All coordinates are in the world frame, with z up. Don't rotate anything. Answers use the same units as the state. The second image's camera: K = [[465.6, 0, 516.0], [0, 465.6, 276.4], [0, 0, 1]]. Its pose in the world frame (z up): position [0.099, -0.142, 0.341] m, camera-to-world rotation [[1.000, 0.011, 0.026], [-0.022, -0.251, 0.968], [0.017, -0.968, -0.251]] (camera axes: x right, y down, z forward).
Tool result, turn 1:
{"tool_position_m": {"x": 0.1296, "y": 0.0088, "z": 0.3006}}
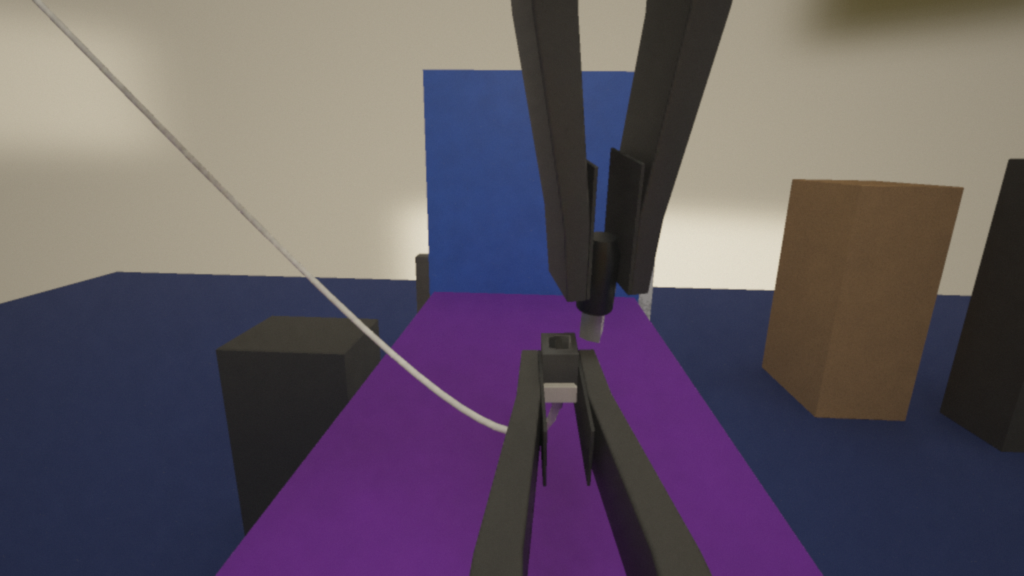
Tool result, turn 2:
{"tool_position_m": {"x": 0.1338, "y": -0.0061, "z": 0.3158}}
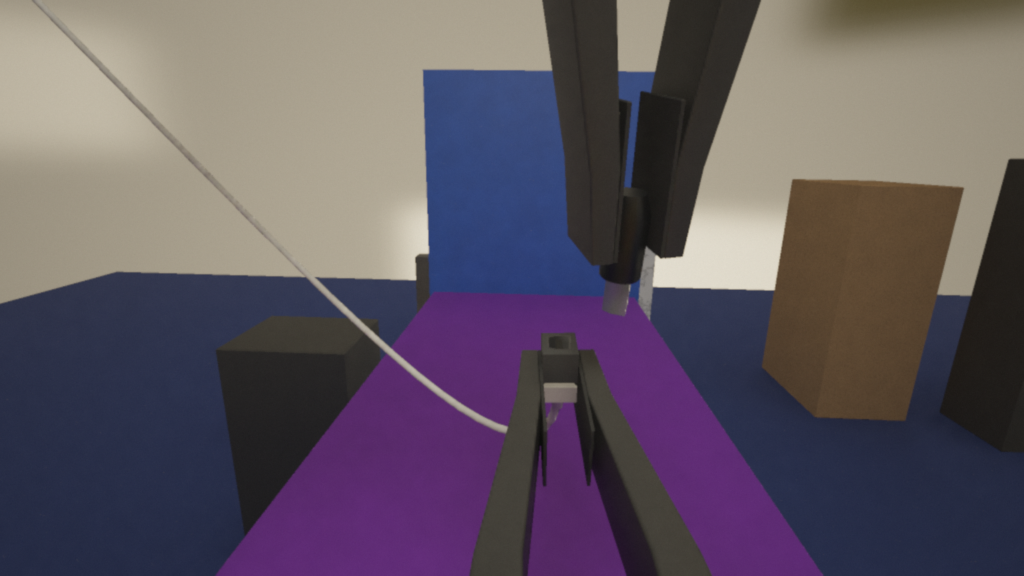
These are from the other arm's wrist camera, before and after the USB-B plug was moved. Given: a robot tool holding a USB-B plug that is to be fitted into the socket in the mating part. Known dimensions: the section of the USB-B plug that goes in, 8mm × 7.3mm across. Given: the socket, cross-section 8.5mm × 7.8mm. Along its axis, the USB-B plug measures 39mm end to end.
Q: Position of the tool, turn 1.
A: {"x": 0.1296, "y": 0.0088, "z": 0.3006}
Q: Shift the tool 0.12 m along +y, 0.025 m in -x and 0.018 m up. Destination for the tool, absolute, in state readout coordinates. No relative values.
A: {"x": 0.1088, "y": 0.1139, "z": 0.3338}
